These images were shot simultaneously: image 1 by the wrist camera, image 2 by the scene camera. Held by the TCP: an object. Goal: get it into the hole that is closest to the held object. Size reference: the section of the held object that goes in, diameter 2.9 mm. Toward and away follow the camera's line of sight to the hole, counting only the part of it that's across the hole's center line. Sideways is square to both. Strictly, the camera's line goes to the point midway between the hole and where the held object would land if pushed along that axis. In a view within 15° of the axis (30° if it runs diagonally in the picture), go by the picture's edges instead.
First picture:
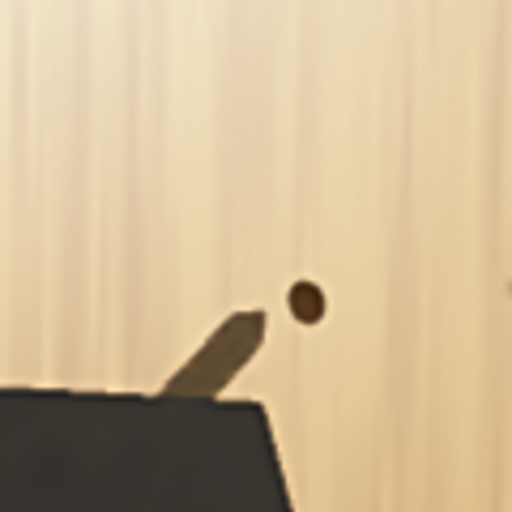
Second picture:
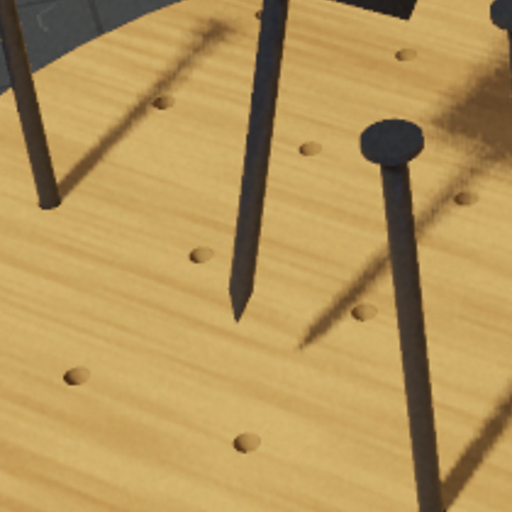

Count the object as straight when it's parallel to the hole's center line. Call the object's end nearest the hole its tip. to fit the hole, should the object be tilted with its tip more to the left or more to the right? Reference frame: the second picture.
right
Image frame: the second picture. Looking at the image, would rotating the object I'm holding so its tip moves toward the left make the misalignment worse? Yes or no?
Yes
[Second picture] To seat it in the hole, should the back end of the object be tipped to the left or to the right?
left
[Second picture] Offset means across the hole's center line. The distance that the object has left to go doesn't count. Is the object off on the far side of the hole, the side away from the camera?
Yes
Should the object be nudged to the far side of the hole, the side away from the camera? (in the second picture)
No
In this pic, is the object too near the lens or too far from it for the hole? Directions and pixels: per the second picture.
Too far
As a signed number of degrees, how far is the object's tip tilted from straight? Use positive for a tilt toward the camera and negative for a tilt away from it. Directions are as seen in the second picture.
+9°
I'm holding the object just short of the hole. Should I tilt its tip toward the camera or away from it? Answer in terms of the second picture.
Away from the camera.
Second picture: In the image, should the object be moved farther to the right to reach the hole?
No
